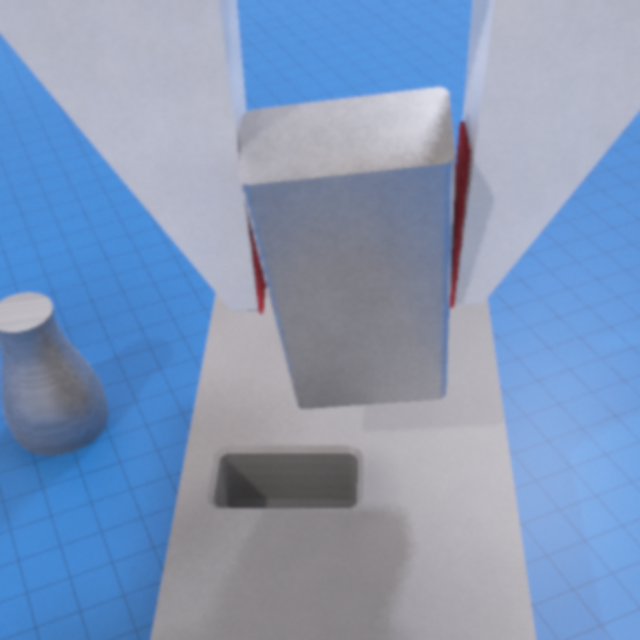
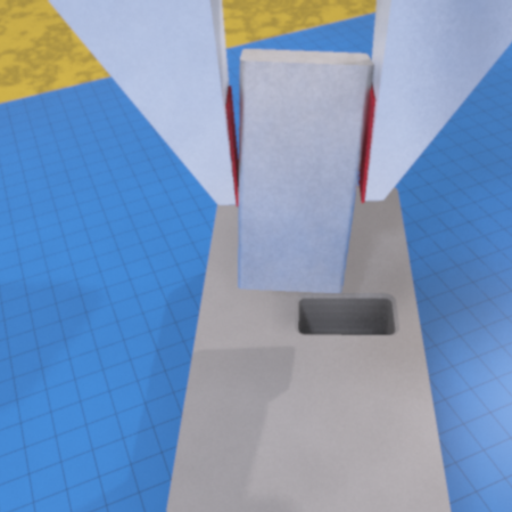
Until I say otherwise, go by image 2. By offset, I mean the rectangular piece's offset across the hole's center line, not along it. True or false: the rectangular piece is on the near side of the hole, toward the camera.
True
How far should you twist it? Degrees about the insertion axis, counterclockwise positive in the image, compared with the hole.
-1.5
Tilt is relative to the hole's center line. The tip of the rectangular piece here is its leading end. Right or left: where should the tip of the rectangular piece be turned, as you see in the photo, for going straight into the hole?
right
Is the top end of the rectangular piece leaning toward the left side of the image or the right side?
Right side
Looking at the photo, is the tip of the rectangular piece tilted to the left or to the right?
To the left.
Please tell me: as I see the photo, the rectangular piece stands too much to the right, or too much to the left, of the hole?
Too much to the left
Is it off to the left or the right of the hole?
left
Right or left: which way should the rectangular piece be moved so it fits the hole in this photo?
right
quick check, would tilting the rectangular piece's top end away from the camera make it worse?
yes
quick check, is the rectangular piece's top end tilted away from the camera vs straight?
yes
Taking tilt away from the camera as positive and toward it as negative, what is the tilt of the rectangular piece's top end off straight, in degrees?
+14.5°
